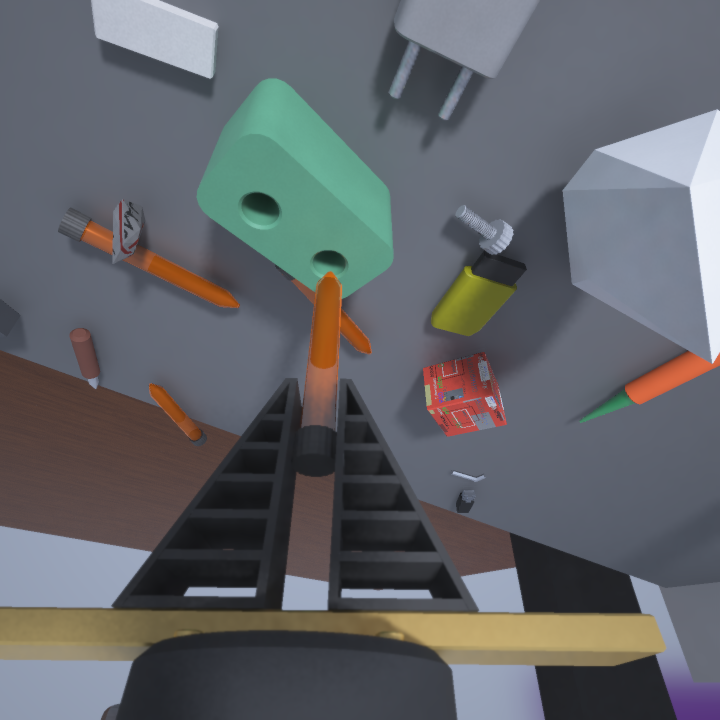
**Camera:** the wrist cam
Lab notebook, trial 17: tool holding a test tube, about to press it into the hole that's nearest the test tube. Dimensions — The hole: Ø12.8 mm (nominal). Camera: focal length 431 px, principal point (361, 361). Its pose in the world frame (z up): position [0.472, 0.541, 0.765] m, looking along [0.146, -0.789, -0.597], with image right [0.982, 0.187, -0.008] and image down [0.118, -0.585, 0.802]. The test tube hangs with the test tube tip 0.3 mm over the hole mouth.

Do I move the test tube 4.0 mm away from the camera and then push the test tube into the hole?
Not yet. That move goes the wrong way. Swing the test tube's back end 7° away from the camera, pivoting on its tip. Shift the test tube 4.0 mm toward the camera. Then guide it straight in.

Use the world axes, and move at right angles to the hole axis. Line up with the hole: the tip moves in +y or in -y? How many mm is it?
+y, 3.9 mm

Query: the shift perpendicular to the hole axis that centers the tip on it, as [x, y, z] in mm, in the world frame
[-1.0, 3.9, 0.0]

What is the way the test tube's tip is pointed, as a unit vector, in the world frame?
[0.01, -0.11, -0.99]

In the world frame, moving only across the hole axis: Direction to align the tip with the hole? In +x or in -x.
-x

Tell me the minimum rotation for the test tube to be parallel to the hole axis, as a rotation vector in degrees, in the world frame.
[7, 1, 0]

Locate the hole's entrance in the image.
(329, 265)

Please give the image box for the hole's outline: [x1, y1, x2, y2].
[312, 252, 345, 277]

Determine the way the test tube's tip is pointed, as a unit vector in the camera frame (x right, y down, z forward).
[0.00, -0.73, 0.68]

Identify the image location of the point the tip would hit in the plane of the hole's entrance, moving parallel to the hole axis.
(330, 273)

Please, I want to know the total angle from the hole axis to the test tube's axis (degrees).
7°
